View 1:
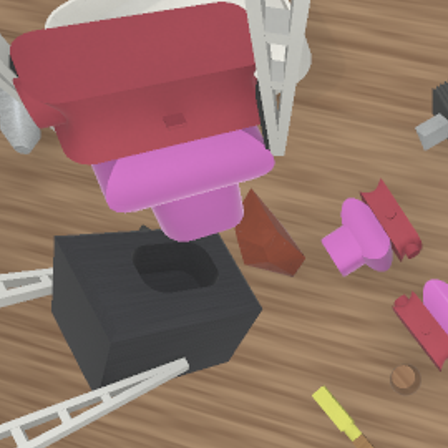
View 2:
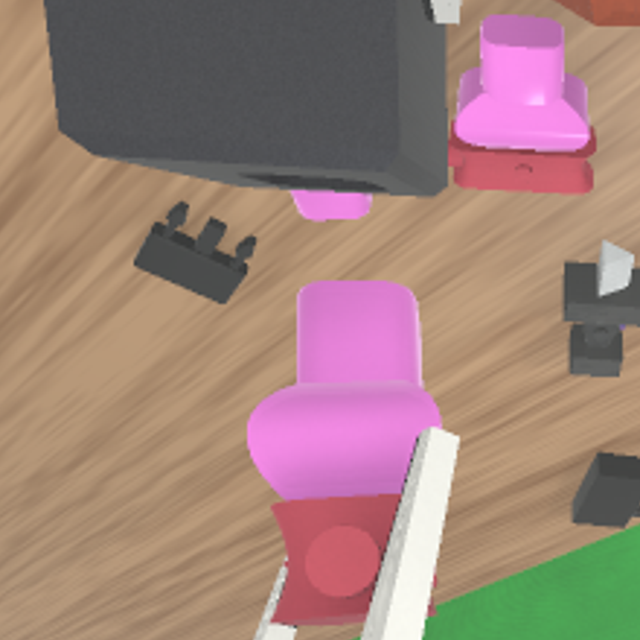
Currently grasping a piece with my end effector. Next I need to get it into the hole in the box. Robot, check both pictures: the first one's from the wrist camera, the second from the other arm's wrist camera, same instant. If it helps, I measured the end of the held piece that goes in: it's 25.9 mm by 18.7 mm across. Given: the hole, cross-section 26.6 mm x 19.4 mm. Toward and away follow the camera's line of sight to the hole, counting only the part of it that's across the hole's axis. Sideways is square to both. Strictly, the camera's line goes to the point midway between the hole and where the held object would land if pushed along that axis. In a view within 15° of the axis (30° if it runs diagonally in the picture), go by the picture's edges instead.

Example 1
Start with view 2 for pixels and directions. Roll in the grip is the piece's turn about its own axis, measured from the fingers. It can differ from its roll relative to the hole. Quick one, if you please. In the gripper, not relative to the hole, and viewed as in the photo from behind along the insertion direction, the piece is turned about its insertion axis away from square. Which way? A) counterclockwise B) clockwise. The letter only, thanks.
A
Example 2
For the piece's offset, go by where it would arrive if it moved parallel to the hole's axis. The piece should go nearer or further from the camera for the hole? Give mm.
Nearer, 4 mm.
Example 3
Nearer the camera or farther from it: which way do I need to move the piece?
Nearer the camera.
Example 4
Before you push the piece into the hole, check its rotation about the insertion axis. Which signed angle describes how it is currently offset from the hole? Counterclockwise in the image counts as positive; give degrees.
-6°
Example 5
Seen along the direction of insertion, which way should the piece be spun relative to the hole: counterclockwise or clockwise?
It should be spun counterclockwise.
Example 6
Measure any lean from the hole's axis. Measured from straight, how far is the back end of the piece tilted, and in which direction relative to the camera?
27°, toward the camera
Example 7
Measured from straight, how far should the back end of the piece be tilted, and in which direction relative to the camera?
27°, away from the camera
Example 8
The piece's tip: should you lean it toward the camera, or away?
toward
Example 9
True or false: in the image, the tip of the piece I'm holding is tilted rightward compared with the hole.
True
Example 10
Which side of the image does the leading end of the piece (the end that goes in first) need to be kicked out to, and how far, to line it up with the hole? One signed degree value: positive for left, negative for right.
2°
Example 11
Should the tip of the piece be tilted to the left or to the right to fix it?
The tip should be tilted to the left.
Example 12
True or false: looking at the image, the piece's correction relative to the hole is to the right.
False
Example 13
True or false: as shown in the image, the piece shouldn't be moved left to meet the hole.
False
